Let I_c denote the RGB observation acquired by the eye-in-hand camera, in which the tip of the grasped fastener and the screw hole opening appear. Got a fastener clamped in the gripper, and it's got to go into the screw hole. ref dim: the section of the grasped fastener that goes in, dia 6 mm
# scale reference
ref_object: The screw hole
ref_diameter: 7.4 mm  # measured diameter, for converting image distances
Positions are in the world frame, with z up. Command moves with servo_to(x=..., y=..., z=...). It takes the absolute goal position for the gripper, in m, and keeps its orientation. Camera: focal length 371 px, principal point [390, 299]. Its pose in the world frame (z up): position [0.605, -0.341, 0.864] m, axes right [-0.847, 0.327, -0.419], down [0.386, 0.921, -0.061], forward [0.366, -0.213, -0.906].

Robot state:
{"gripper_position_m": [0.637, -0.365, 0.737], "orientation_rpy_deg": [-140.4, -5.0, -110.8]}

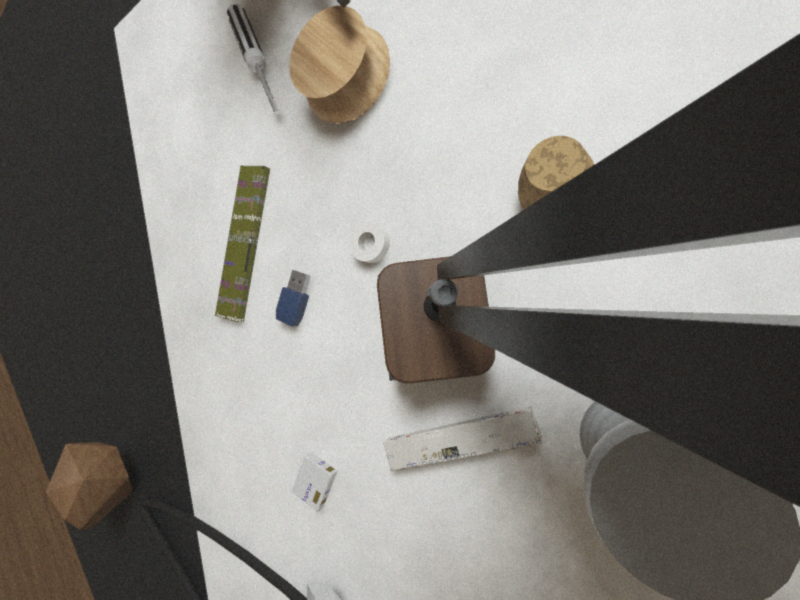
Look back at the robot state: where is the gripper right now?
[0.637, -0.365, 0.737]

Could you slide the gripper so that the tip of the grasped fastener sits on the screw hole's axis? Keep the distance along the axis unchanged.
servo_to(x=0.635, y=-0.360, z=0.736)
